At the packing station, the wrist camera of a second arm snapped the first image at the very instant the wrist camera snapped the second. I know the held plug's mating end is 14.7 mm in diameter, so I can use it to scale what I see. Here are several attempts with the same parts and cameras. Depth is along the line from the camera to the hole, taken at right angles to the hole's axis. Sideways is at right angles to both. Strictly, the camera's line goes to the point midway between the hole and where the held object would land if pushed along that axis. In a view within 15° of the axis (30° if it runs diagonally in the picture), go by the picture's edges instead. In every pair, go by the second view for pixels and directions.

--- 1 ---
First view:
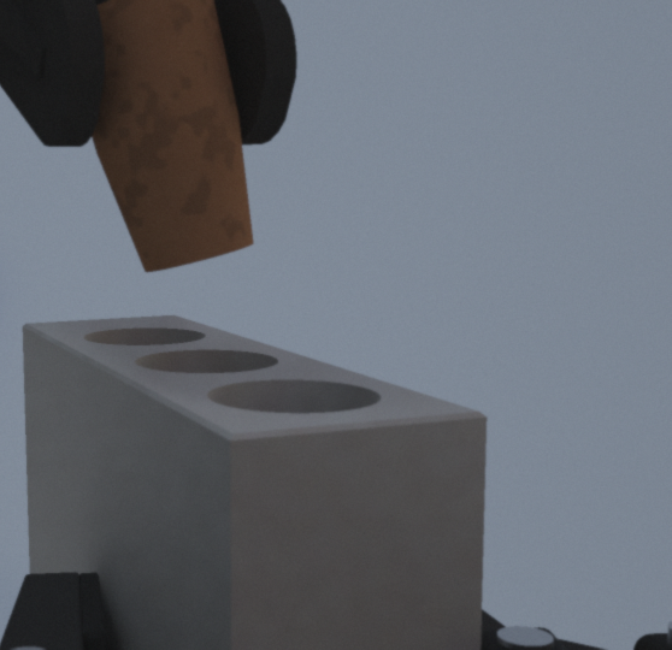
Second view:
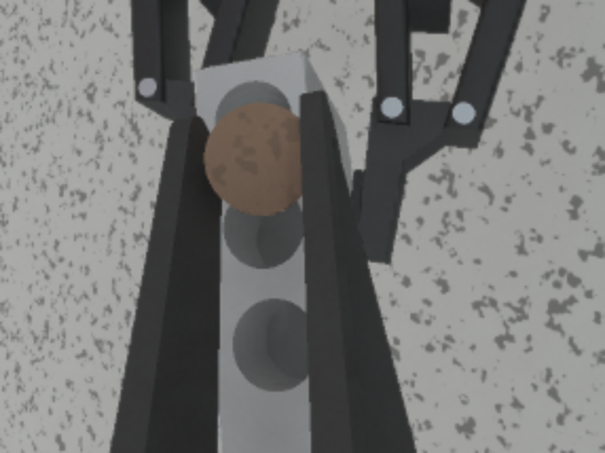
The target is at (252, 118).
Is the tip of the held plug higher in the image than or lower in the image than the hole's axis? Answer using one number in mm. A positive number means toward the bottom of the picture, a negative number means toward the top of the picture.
14
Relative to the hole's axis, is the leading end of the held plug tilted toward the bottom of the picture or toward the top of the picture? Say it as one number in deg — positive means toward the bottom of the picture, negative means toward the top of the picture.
-4
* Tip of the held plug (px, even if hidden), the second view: (262, 177)
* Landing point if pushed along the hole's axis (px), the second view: (277, 188)

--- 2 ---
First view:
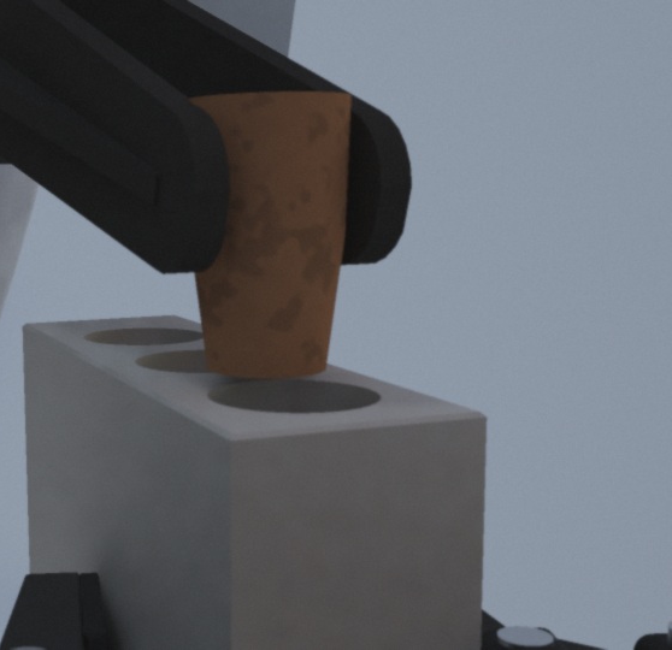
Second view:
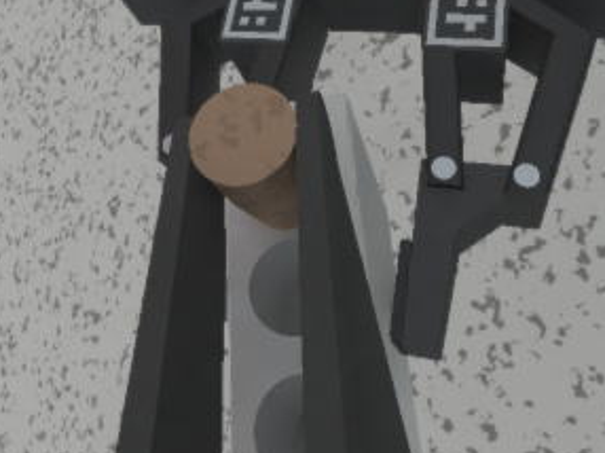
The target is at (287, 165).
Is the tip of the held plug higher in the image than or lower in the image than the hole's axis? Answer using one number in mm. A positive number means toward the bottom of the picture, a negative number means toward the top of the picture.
7
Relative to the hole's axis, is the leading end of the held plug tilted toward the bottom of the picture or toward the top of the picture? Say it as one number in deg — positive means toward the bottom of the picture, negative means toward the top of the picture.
0
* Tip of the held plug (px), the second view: (285, 197)
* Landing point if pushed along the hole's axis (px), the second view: (287, 200)

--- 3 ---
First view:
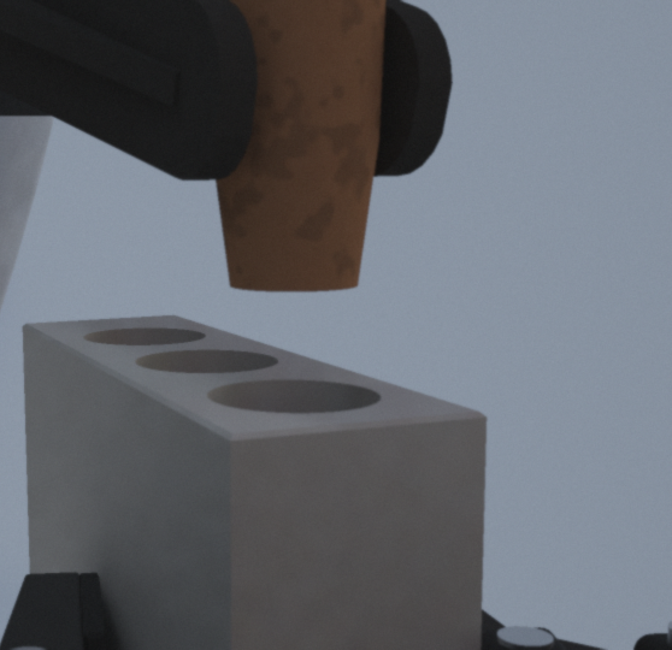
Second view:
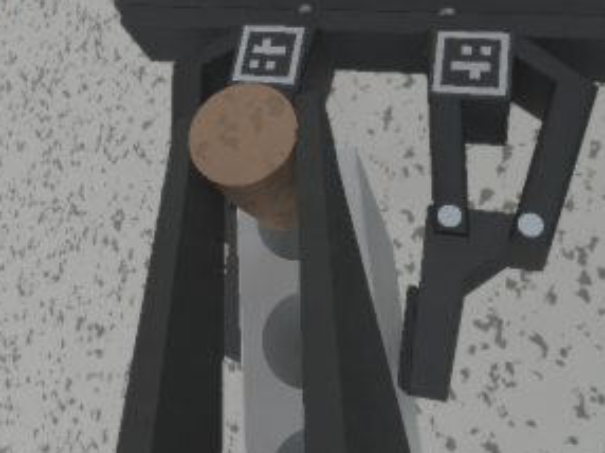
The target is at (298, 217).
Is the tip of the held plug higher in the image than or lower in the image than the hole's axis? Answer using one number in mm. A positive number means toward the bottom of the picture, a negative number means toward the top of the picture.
0
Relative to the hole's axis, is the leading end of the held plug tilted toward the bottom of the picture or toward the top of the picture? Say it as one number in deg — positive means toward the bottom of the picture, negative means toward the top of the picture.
0
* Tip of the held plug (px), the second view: (285, 197)
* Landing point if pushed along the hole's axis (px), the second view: (298, 217)

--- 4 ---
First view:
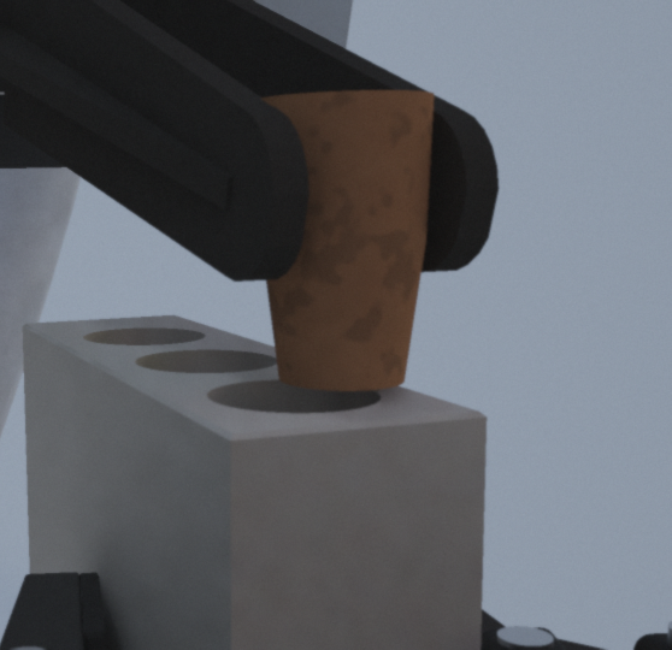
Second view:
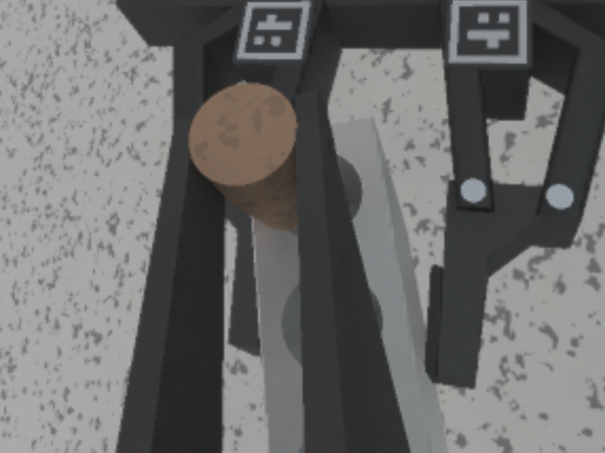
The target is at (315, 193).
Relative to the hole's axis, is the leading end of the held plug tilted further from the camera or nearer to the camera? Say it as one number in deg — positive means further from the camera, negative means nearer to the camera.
0
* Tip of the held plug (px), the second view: (285, 197)
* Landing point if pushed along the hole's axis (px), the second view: (287, 199)

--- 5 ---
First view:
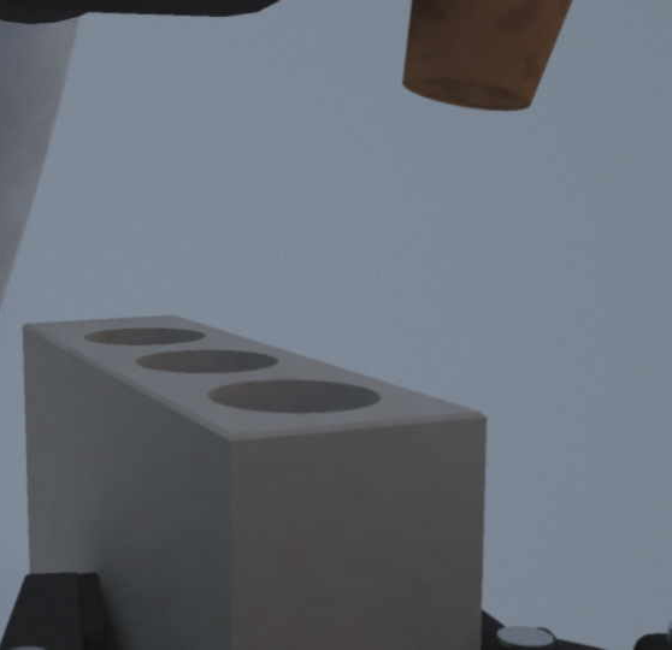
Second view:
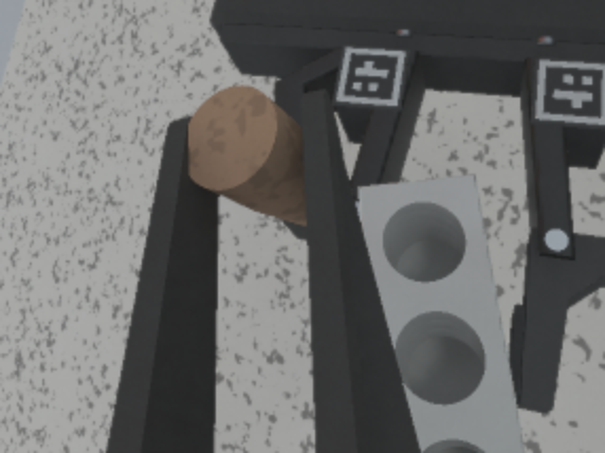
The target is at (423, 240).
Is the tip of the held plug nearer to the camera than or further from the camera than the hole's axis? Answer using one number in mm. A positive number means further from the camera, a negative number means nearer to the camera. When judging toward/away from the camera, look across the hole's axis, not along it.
7
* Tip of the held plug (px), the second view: (311, 192)
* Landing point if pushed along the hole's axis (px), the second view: (339, 239)

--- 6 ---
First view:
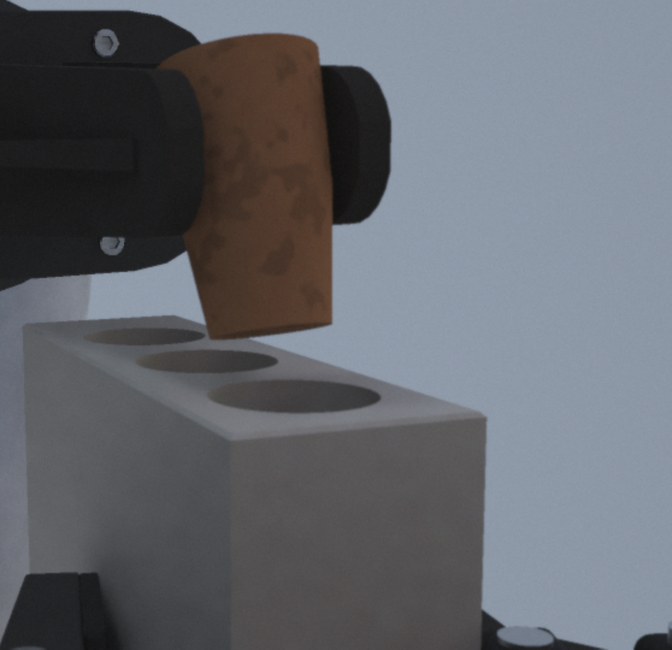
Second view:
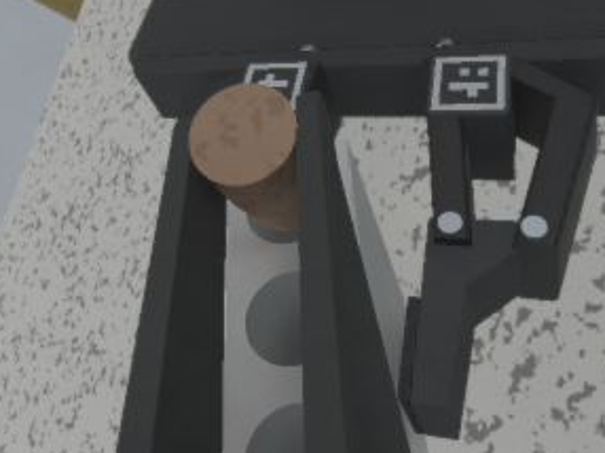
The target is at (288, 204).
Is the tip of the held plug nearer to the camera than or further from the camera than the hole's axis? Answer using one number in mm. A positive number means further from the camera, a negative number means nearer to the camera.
-3
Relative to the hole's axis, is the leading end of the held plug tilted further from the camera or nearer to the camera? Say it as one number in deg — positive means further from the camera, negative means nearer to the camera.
14
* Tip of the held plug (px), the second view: (285, 197)
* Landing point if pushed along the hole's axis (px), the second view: (294, 215)
